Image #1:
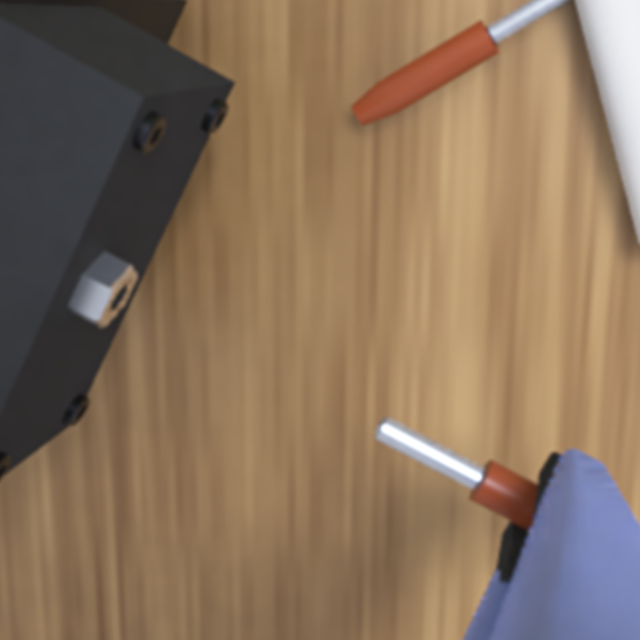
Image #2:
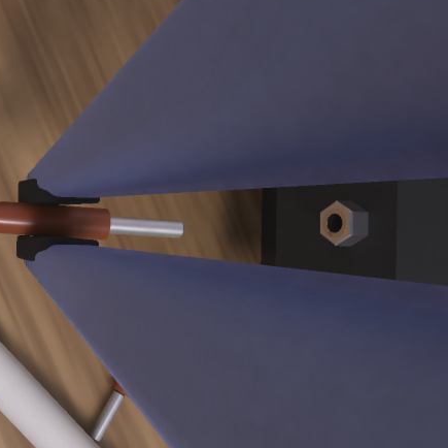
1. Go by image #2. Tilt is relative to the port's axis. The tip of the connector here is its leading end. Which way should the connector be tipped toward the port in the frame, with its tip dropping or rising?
rising

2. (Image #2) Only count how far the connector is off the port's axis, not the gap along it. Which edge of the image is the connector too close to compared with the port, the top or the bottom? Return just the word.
bottom

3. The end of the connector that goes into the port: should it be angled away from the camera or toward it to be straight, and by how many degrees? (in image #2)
Away from the camera, 5°

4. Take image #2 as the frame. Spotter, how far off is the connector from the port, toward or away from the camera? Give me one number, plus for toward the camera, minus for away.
+3 mm

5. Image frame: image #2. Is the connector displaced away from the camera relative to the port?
No

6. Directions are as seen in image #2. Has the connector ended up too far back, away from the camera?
No
